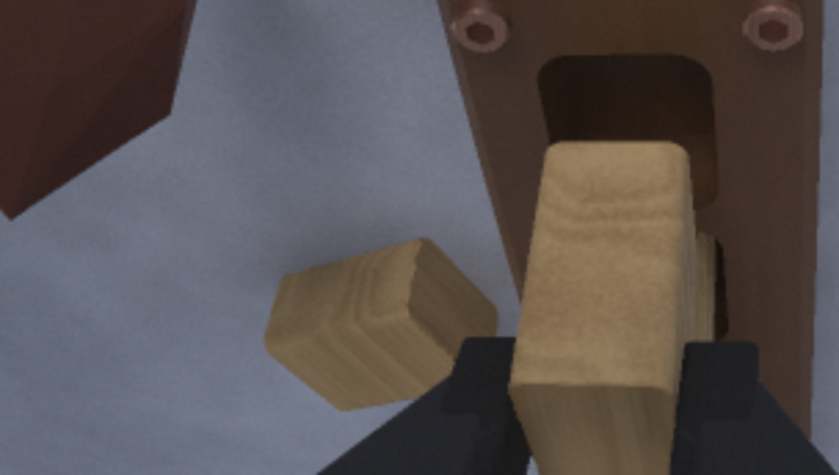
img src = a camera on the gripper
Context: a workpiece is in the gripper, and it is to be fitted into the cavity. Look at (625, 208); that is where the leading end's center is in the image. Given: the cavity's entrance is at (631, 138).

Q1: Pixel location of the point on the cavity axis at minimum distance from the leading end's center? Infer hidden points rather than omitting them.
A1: (624, 199)

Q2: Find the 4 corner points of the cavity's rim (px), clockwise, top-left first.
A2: (531, 55), (710, 54), (720, 211), (564, 210)

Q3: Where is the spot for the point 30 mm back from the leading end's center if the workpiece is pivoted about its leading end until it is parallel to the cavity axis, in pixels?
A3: (602, 438)

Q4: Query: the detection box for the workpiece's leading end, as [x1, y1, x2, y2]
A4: [542, 140, 699, 268]

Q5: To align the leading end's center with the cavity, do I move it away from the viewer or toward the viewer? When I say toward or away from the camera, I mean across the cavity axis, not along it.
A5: toward

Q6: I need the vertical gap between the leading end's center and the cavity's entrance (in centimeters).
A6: 1.0 cm

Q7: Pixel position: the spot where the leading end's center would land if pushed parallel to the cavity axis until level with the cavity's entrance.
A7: (631, 147)

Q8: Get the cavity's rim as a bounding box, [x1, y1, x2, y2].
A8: [531, 54, 720, 211]
